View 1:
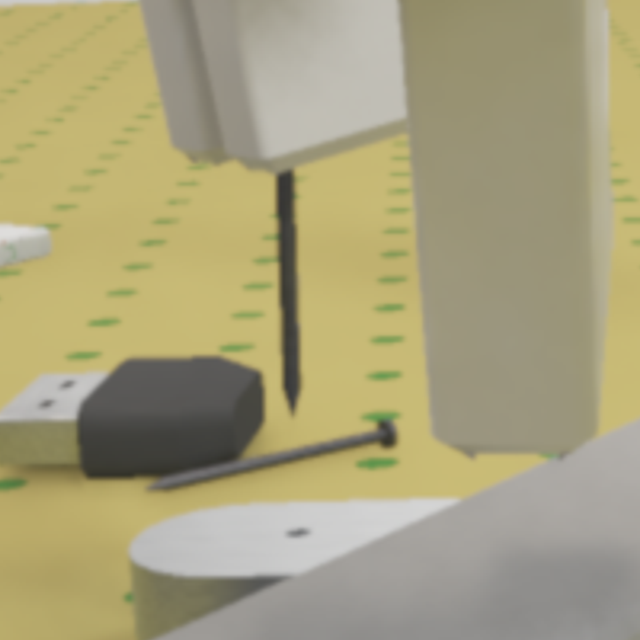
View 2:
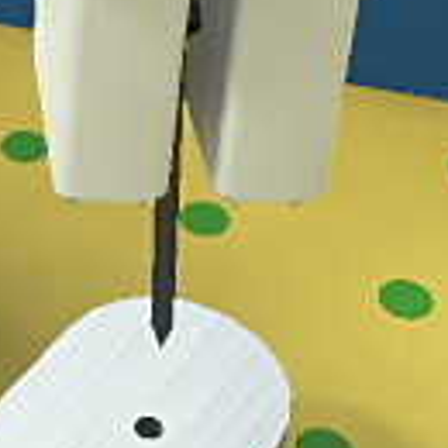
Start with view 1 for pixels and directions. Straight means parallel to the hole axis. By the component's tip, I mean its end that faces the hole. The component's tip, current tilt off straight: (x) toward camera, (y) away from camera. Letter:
y

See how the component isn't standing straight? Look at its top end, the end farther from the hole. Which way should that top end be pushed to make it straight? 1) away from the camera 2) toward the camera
1

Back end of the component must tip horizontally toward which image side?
Left

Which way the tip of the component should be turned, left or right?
It should be turned to the right.

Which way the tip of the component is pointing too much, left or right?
It points too much to the left.
